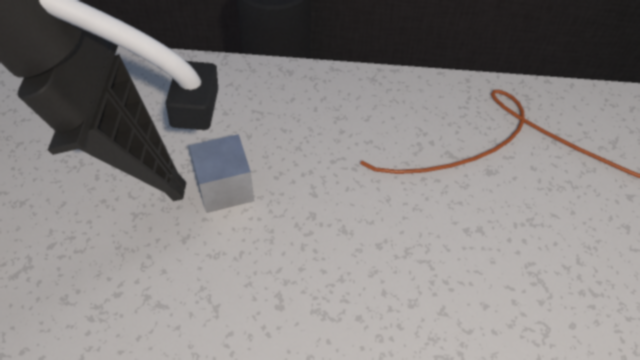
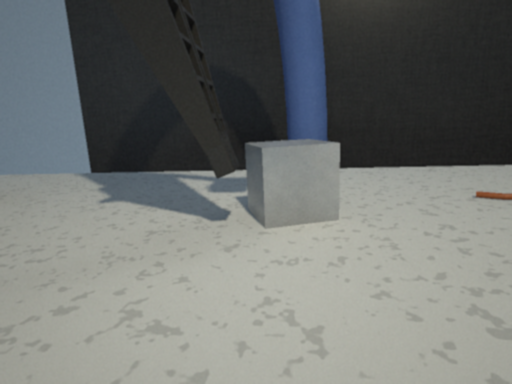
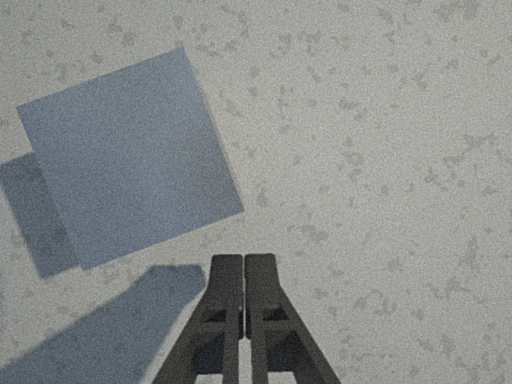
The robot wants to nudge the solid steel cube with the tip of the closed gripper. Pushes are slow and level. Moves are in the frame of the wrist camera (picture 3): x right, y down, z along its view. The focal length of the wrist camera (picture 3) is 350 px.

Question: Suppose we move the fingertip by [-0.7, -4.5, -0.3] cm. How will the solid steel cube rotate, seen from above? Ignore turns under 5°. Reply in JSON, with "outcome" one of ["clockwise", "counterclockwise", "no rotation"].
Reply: {"outcome": "counterclockwise"}

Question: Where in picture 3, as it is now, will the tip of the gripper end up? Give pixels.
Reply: [218, 111]

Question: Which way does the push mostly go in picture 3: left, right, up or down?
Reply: up

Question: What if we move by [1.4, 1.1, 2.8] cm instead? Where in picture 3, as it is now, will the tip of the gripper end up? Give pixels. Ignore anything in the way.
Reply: [285, 280]

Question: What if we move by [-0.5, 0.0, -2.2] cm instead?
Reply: [219, 287]

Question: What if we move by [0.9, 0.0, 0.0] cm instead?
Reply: [273, 268]

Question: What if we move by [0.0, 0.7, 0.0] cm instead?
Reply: [243, 293]

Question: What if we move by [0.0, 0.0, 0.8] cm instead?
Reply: [244, 262]
